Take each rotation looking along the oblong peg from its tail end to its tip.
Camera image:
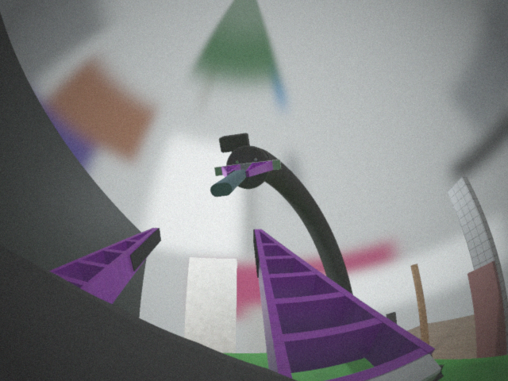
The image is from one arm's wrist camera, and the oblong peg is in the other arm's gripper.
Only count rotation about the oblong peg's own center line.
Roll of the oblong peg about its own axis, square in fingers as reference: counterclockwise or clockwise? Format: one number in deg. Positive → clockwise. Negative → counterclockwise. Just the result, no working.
1.4
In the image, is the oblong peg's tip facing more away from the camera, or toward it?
toward
